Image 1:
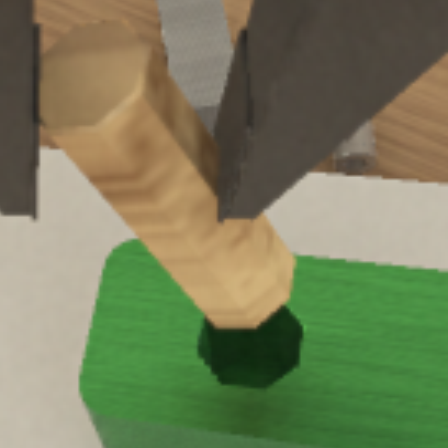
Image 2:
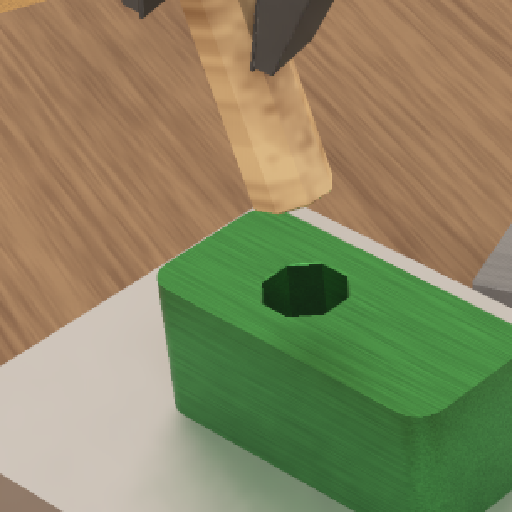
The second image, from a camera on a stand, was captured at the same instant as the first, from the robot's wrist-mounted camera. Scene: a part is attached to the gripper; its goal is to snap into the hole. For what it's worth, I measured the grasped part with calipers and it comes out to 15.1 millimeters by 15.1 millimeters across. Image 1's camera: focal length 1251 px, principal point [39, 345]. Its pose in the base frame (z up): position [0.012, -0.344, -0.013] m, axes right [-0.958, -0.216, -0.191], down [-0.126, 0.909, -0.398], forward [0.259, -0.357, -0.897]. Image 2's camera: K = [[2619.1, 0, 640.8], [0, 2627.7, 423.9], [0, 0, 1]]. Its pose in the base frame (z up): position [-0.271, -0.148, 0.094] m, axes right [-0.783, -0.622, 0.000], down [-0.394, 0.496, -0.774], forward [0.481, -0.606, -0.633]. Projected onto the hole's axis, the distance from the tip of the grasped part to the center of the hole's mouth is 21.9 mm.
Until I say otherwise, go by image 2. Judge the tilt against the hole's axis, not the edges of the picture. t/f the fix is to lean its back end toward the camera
true
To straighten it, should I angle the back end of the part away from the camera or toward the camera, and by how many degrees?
Toward the camera, 11 degrees
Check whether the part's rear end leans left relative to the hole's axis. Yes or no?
yes
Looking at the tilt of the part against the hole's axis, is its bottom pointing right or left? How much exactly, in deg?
right, 13 deg
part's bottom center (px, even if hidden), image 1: [244, 281]
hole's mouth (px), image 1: [250, 339]
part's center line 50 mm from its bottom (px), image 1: [102, 97]
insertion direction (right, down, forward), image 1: [0.19, 0.40, 0.90]
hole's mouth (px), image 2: [304, 288]
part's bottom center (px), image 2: [294, 194]
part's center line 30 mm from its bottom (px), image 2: [243, 48]
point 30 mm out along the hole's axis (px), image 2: [291, 157]
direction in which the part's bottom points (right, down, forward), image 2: [0.24, 0.84, 0.49]
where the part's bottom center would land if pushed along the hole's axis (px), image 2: [304, 289]
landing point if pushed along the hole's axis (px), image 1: [250, 340]
